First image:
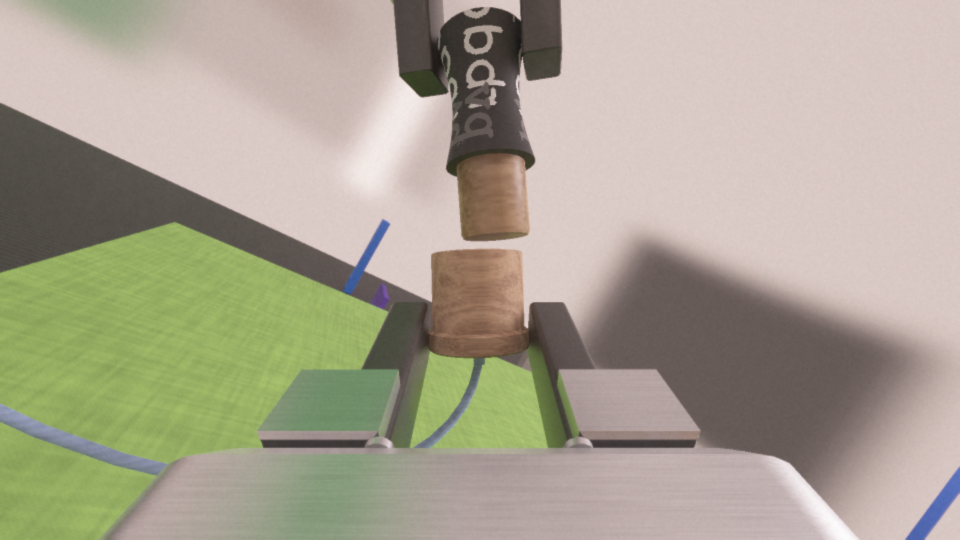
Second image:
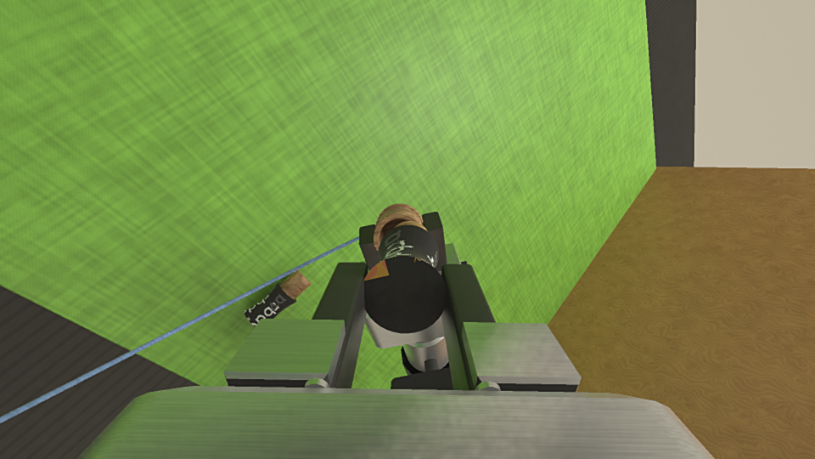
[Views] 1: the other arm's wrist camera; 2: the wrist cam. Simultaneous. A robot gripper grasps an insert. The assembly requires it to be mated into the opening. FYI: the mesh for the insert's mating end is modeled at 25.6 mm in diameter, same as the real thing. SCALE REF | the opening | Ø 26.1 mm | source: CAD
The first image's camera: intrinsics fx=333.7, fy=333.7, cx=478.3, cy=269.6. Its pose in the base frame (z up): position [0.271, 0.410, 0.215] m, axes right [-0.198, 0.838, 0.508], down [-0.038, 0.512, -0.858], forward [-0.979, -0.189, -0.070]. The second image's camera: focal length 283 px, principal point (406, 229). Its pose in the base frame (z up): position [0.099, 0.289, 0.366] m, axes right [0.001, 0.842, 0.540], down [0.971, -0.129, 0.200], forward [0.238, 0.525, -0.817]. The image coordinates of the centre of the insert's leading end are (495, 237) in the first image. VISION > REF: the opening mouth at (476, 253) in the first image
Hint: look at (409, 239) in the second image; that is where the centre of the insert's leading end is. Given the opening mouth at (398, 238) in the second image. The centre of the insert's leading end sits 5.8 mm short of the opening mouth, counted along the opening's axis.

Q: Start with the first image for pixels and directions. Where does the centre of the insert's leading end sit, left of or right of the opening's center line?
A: right
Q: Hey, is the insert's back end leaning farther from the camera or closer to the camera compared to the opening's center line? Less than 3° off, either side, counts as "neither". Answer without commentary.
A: neither
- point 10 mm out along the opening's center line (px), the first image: (475, 226)
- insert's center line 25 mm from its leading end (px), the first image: (490, 170)
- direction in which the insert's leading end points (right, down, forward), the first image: [0.07, 1.00, -0.03]
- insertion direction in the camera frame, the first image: [0.03, 1.00, -0.04]
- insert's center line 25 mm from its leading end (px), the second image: (408, 253)
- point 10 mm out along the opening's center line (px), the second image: (398, 242)
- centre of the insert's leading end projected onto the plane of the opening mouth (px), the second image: (409, 237)
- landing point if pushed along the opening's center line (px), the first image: (496, 252)
